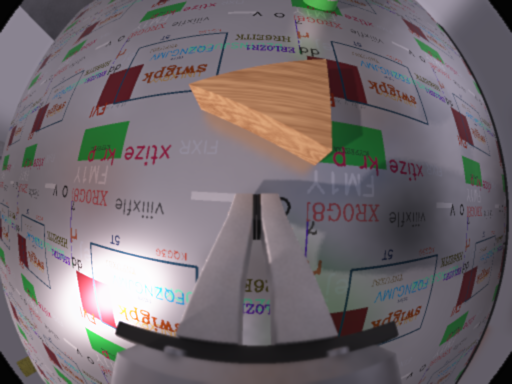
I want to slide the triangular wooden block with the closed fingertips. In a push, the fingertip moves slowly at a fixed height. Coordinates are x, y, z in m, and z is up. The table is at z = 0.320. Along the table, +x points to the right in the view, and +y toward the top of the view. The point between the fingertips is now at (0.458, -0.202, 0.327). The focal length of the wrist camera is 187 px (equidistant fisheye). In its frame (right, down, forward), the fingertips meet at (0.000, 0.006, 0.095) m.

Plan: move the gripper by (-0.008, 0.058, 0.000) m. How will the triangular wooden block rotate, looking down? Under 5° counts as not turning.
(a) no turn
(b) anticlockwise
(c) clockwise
c

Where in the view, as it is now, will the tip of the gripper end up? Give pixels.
(243, 104)

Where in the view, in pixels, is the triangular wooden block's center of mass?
(279, 102)
